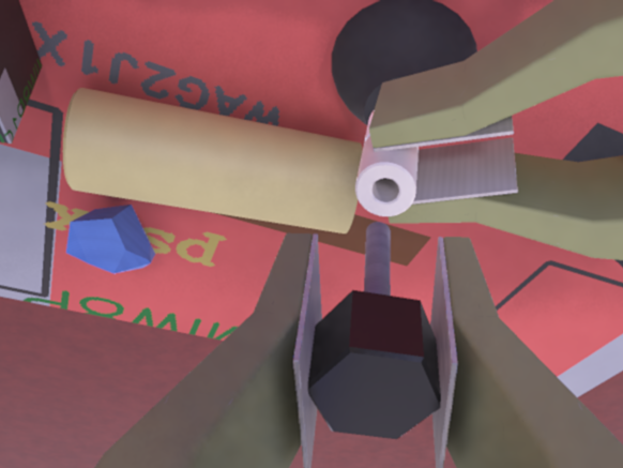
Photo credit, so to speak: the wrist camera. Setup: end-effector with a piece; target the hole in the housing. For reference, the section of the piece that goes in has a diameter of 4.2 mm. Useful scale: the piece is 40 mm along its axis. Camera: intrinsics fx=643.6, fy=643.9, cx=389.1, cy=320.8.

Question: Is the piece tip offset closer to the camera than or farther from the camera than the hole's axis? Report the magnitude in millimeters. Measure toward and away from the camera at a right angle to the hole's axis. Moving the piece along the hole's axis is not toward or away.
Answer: 2 mm farther
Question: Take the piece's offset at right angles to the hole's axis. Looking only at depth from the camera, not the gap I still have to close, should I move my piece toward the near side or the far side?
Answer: Toward the near side.
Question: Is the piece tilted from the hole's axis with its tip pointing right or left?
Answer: Left
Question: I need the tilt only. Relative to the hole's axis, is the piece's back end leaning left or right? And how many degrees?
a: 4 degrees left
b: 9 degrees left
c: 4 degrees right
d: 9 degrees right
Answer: c
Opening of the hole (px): x=385, y=191
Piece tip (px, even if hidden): x=378, y=230
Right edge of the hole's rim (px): x=399, y=193
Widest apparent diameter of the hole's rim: 27 px
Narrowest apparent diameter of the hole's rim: 24 px
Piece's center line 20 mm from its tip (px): x=376, y=301
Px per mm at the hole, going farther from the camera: 4.7
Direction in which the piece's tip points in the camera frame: [0.00, -0.65, 0.76]
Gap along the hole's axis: 11 mm
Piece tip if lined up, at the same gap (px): x=381, y=221
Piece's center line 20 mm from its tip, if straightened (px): x=368, y=300
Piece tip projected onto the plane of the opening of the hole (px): x=382, y=199
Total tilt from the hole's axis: 4 degrees
